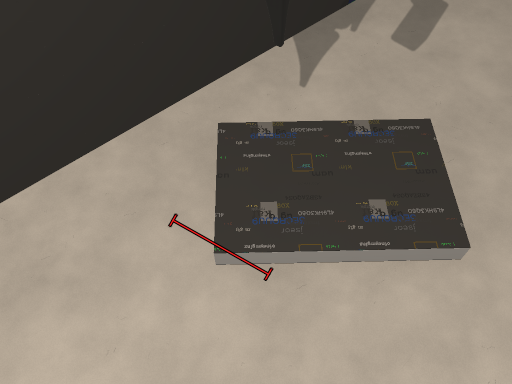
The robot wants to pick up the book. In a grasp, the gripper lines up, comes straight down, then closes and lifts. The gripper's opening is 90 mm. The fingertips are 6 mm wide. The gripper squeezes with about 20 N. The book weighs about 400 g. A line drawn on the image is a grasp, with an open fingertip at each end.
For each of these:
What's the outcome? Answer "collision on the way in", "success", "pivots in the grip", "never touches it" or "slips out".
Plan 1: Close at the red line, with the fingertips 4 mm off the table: slips out
